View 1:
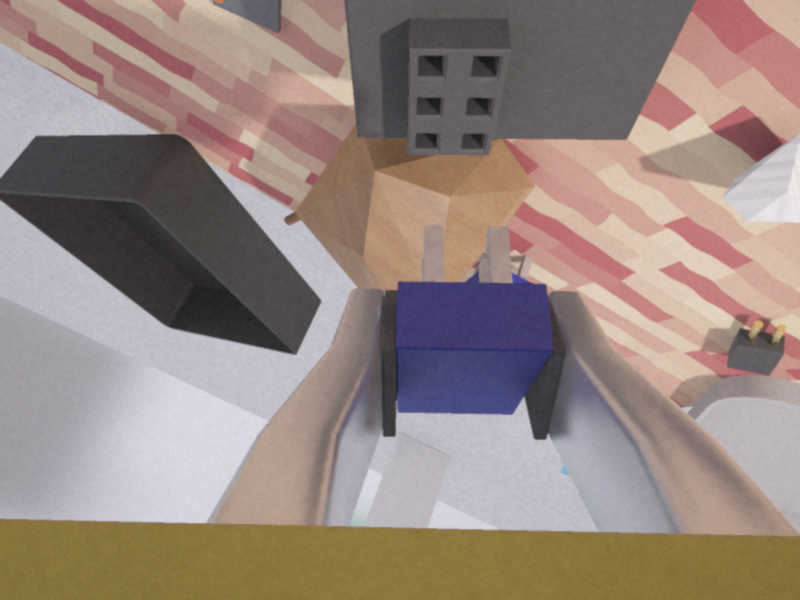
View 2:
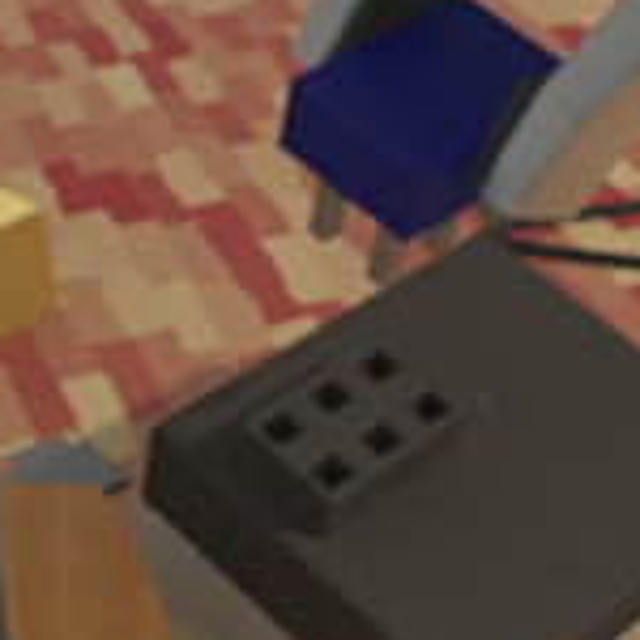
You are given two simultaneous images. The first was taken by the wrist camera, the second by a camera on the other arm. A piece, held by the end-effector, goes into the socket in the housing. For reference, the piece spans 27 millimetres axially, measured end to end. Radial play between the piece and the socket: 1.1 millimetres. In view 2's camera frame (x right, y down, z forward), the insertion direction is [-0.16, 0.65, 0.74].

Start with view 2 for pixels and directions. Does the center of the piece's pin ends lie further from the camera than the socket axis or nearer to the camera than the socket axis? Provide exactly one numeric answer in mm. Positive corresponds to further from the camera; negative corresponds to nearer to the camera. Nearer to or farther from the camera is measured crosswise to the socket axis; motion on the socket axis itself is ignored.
-0.2
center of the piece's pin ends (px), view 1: x=459, y=262
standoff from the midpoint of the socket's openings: 42.9 mm
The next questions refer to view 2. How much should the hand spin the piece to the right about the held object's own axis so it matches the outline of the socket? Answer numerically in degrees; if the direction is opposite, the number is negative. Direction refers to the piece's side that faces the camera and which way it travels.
0.0
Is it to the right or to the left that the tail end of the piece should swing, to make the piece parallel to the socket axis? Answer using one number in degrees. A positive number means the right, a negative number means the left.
0.0
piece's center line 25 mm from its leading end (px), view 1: x=463, y=377
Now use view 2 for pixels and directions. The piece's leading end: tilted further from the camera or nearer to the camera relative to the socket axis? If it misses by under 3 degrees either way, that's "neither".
neither
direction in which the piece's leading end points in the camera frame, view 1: [0.02, -0.89, 0.45]
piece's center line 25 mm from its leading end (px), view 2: x=443, y=89
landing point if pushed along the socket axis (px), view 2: x=355, y=415
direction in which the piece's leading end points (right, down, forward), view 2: [-0.16, 0.65, 0.74]
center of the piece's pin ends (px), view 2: x=407, y=223
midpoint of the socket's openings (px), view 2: x=355, y=414
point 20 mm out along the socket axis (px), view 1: x=455, y=174
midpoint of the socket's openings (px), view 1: x=453, y=108
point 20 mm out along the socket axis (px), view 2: x=377, y=330
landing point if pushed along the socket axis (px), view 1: x=454, y=109
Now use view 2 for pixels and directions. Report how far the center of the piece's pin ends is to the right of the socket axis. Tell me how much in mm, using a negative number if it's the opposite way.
0.1
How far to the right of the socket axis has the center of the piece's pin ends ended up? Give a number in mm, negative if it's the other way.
0.1
